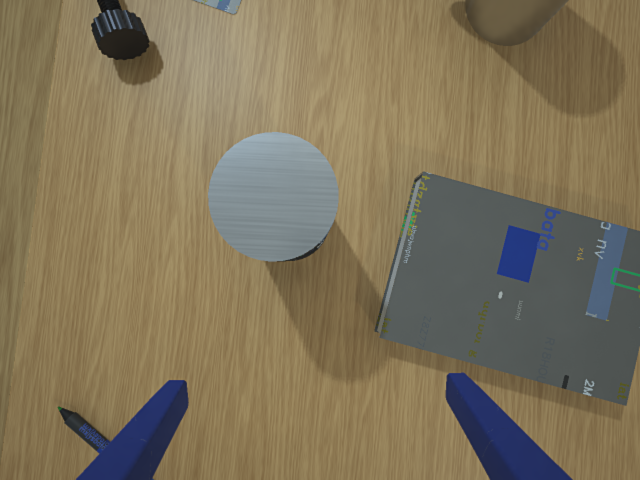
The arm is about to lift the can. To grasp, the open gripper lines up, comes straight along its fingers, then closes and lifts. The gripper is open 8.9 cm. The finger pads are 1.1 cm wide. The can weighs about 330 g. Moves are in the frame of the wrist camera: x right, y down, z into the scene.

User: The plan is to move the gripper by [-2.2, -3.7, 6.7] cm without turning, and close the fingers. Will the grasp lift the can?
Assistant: No.

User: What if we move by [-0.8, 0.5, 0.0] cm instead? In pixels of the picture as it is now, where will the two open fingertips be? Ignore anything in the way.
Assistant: [164, 407] and [422, 400]

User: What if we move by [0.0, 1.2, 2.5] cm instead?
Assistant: [208, 398] and [426, 392]

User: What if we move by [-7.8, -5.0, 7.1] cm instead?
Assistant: [88, 245] and [255, 241]

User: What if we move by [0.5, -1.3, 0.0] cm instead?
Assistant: [202, 355] and [460, 349]
